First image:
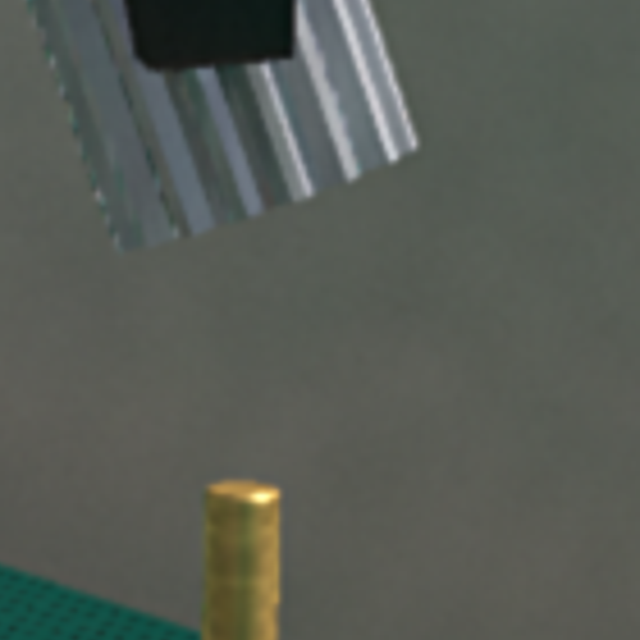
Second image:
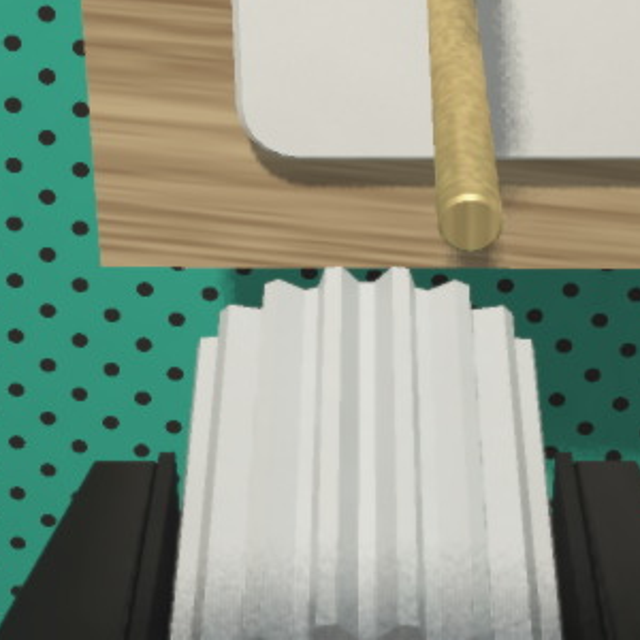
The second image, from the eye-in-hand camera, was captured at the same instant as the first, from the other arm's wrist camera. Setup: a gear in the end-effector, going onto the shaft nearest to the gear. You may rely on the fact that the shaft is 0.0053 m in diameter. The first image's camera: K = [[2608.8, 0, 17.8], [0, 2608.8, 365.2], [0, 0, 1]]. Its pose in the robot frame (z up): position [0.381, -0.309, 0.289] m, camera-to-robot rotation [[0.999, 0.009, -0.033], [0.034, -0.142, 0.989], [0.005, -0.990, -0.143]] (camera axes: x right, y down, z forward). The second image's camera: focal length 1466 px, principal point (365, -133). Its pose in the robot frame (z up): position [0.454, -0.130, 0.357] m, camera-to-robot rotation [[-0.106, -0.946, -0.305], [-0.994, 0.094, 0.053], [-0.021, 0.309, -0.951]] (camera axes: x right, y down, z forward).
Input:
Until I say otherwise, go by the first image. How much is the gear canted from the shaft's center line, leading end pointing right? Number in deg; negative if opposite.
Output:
20

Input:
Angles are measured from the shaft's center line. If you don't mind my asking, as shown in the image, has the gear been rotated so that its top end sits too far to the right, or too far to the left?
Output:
Its top end sits 20° too far to the left.

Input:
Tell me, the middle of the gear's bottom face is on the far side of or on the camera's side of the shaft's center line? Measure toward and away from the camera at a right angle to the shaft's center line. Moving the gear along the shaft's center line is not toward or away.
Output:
Far side
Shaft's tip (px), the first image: (241, 488)
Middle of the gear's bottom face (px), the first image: (265, 198)
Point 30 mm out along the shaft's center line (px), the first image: (249, 54)
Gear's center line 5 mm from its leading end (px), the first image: (242, 132)
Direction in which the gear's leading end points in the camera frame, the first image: [0.34, 0.93, 0.11]
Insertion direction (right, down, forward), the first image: [0.00, 0.99, 0.14]
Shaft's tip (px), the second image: (470, 225)
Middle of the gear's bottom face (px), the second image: (365, 370)
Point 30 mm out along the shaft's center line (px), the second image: (493, 494)
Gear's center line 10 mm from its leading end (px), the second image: (365, 514)
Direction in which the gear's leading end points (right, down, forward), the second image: [0.00, -0.62, 0.79]
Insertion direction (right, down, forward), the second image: [0.02, -0.31, 0.95]
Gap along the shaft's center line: 0.0196 m
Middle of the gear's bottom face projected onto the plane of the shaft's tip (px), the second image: (370, 214)
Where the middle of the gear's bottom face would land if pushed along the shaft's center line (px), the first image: (260, 468)
